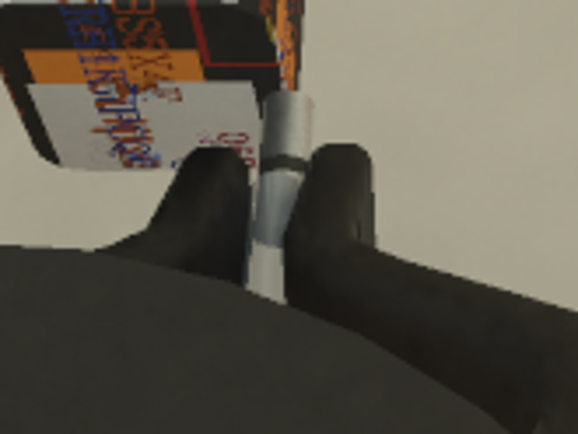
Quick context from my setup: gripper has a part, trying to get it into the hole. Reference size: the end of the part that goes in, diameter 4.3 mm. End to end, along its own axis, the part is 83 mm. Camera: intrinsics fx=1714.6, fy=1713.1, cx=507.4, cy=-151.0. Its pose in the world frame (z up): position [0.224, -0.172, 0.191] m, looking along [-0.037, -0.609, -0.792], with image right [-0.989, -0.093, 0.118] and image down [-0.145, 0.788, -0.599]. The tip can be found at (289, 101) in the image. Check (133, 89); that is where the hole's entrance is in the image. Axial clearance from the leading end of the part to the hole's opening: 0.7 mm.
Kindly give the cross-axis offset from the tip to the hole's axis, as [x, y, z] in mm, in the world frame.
[13.1, 1.4, -0.3]
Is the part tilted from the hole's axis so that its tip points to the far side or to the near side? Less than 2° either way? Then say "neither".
neither
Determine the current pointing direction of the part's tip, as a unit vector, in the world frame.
[0.11, -0.99, 0.00]
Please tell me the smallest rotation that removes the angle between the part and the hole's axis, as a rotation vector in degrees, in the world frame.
[0, 0, 0]
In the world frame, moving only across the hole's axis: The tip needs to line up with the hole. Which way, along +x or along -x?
+x
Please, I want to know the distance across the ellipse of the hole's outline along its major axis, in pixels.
54
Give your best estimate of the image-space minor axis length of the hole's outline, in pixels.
26
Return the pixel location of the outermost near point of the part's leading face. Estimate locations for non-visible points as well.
(291, 89)
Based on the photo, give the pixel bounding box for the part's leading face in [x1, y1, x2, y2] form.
[263, 89, 314, 113]
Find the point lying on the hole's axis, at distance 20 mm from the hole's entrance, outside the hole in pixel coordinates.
(104, 316)
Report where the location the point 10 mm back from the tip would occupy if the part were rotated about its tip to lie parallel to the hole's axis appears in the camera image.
(281, 210)
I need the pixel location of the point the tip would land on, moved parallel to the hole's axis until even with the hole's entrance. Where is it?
(289, 93)
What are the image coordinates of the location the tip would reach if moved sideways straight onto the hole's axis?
(132, 96)
